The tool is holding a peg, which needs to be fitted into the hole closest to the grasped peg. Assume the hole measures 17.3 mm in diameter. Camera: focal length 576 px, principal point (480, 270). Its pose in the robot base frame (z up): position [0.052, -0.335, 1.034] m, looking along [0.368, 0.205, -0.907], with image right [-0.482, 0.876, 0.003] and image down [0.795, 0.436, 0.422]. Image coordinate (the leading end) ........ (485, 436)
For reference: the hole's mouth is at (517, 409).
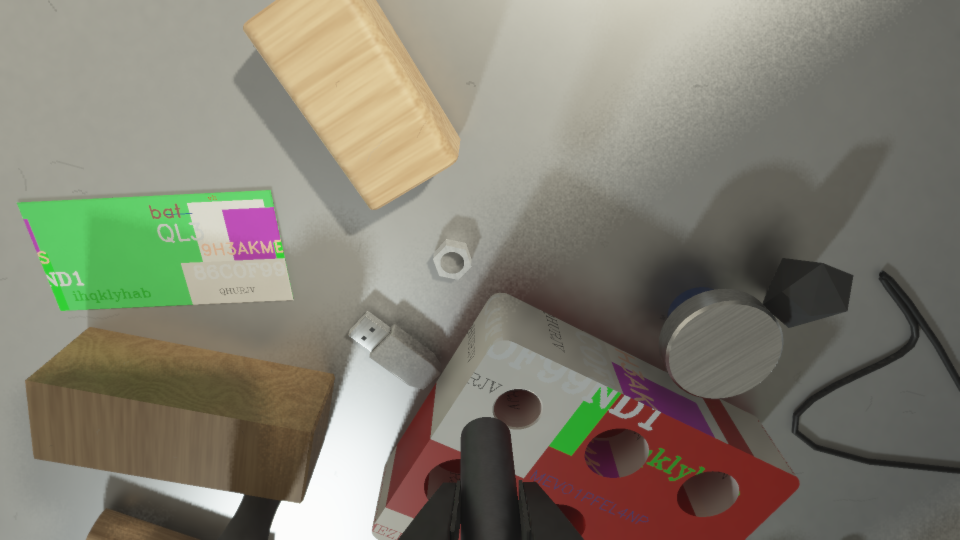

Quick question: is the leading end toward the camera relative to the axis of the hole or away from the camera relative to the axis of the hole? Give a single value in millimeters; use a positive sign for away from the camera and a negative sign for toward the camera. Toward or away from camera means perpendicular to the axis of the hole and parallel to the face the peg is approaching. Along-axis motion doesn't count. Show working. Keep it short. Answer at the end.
Leading end at (485, 436), hole at (517, 409)
Gap along the axis ≈ 23.5 mm
Pushed straight in, it lands at (485, 391)
Its miss has a component of 19.4 px toward the camera
Scale that way ≈ 2.25 px/mm
Offset = 19.4 / 2.25 = 8.6 mm
So: -8.6
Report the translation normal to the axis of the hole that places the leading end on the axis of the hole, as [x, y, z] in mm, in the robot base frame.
[1.1, 14.2, 0.0]
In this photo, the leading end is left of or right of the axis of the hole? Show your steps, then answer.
Leading end at (485, 436), hole at (517, 409)
Gap along the axis ≈ 23.5 mm
Pushed straight in, it lands at (485, 391)
Its miss has a component of 31.7 px left
Scale that way ≈ 2.78 px/mm
Offset = 31.7 / 2.78 = 11.4 mm
So: left
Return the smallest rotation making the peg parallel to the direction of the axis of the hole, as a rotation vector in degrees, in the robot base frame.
[1, 1, 0]
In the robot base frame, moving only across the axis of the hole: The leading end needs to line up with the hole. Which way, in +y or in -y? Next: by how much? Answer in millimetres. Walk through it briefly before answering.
Move right ≈ 11.4 mm, along [-0.54, 0.84, 0.00]
Move away from the camera ≈ 8.6 mm, along [0.84, 0.54, 0.00]
y: 11.4 × 0.84 + 8.6 × 0.54 = 14.2 mm
So: +y, 14.2 mm
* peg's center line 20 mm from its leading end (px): (488, 484)
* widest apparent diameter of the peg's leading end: 50 px
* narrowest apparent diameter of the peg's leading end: 39 px
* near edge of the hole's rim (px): (516, 389)
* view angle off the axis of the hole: 39°
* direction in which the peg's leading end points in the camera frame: [-0.03, -0.43, 0.90]
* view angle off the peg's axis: 41°
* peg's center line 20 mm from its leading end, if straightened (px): (486, 484)
